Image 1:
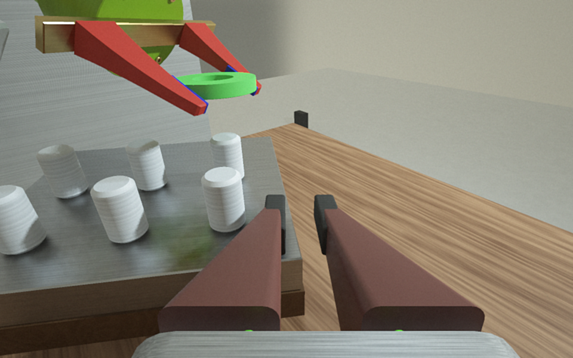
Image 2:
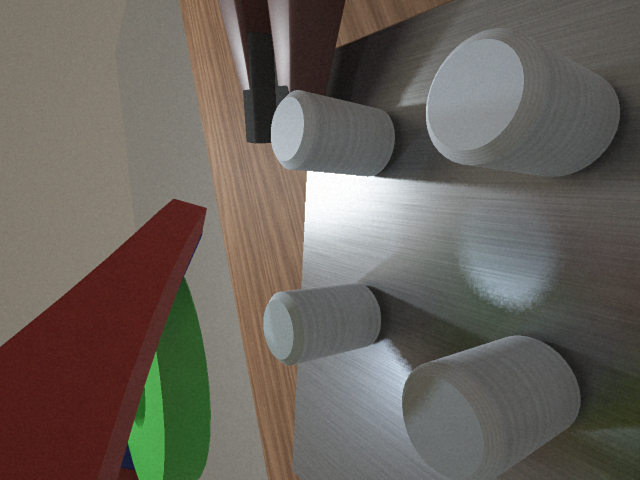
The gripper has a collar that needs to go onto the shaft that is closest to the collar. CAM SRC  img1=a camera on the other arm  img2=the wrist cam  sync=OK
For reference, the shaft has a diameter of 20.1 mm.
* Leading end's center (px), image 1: [214, 91]
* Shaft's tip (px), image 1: [224, 136]
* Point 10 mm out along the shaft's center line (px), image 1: [222, 121]
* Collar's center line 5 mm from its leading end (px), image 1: [213, 82]
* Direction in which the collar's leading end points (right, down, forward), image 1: [0.03, 0.89, 0.46]
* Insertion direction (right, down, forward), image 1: [0.03, 0.86, 0.50]
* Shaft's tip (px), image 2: [277, 329]
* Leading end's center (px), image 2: [169, 358]
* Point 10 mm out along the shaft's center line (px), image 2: [243, 335]
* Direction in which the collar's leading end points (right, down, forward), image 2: [0.81, -0.07, 0.58]
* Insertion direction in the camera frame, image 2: [0.80, -0.03, 0.59]
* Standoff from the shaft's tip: 29.2 mm
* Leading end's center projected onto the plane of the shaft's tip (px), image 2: [281, 336]
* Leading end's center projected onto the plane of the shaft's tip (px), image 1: [221, 136]

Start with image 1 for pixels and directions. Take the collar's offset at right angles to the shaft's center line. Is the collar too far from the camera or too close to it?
Too far from the camera, by 1.5 mm.

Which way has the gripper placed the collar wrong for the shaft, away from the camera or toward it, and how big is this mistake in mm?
Away from the camera, 1.5 mm.

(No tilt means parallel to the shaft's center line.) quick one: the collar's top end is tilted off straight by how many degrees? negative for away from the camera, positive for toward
-3°

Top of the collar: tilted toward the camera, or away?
Away

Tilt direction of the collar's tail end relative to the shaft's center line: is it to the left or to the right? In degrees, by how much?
Right, 1°

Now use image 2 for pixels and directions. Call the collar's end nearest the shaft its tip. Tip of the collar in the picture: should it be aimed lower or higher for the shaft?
lower

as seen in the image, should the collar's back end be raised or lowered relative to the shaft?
it should be raised.
